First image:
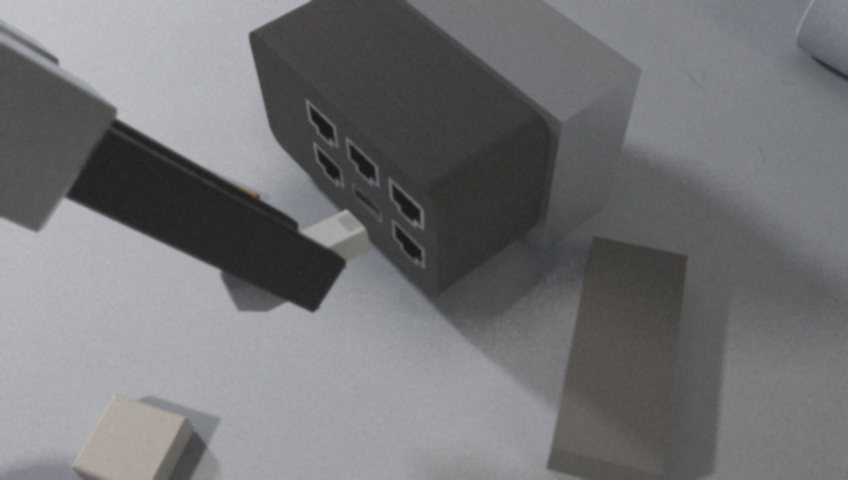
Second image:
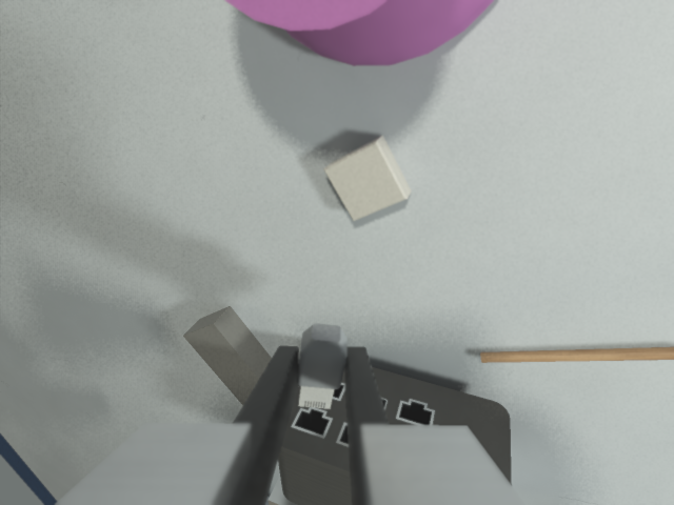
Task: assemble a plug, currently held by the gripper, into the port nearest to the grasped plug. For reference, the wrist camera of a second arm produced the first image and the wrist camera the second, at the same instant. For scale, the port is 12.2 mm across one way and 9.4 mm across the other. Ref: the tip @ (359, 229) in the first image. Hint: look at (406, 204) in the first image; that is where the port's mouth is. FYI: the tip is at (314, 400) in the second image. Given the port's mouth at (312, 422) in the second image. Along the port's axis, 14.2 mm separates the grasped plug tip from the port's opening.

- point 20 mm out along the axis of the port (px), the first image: (344, 244)
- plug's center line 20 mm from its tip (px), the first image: (289, 263)
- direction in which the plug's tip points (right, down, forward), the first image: [0.86, -0.43, 0.29]
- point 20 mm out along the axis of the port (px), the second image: (310, 389)
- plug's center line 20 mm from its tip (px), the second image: (320, 365)
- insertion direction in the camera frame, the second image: [0.00, 0.85, 0.52]
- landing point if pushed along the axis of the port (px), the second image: (315, 423)
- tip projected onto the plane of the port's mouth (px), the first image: (402, 201)

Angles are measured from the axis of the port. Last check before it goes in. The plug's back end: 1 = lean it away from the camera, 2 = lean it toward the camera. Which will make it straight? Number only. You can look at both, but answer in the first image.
2

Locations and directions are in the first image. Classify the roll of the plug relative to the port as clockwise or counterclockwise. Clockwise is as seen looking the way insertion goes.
counterclockwise

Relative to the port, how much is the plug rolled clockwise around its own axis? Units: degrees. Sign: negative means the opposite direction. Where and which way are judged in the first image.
-20

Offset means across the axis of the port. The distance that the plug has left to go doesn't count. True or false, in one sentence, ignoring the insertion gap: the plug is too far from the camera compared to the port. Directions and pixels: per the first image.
True, it is too far from the camera.

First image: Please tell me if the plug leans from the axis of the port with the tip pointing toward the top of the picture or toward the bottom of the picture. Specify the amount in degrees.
7 degrees down

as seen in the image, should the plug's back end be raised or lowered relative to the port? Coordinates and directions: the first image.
it should be lowered.
